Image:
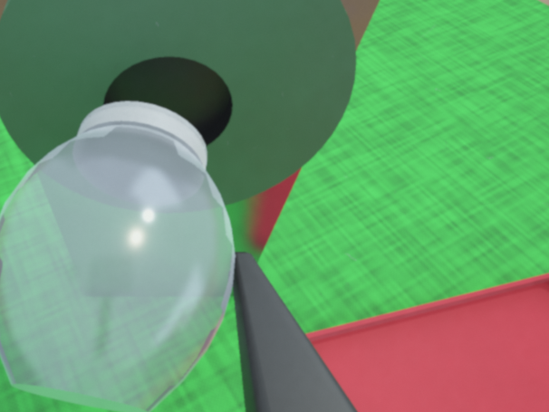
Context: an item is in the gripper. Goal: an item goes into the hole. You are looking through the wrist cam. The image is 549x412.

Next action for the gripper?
Tilt the item's tail end 9.7° right and 2.7° towards the camera, pivoting on its tip. Shift the item 5.9 mm right and 3.8 mm away from the camera. Then push it straight in.
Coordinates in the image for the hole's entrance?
[167, 113]
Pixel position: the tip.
[145, 139]
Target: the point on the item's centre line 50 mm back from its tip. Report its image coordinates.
[96, 337]
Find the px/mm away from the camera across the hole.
2.7
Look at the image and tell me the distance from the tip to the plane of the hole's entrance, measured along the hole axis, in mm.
13.7 mm
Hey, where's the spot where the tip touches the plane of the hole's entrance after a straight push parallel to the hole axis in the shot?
[146, 102]
